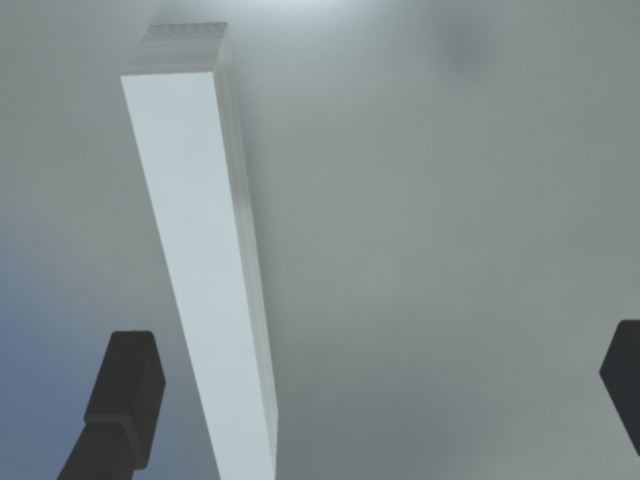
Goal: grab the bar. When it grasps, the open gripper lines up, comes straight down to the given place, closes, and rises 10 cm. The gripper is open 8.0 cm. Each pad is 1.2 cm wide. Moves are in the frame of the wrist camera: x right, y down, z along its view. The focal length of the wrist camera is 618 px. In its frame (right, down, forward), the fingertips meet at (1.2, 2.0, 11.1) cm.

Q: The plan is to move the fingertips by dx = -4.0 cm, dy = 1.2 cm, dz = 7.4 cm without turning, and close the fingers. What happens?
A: It's held firmly, and lifts cleanly.
